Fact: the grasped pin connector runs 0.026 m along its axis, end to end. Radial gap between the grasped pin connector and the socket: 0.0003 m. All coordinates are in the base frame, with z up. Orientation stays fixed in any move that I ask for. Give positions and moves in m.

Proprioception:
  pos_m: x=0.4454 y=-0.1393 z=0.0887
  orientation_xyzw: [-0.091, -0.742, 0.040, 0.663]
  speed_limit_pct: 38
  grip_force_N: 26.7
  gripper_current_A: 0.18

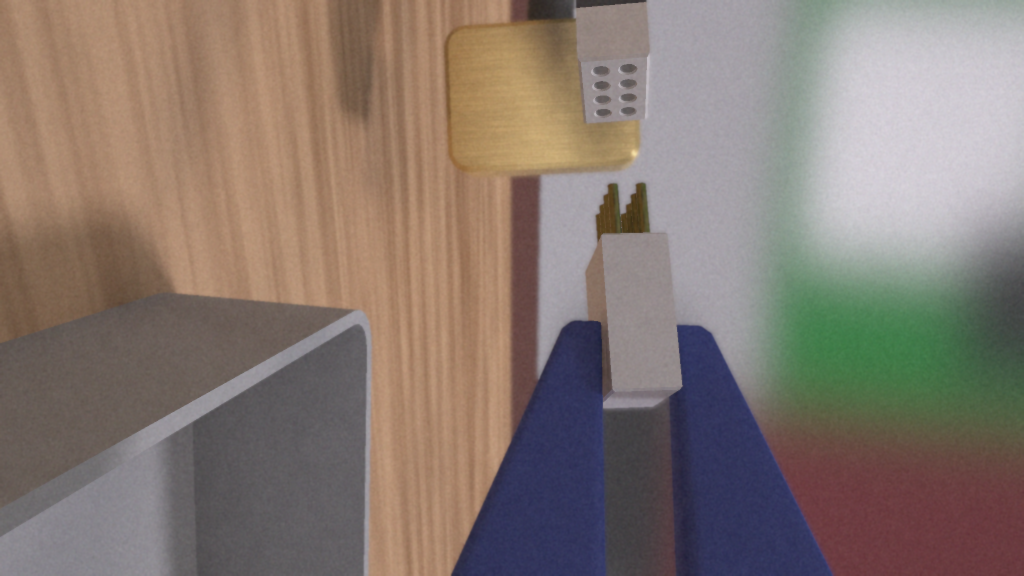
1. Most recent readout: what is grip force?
26.7 N
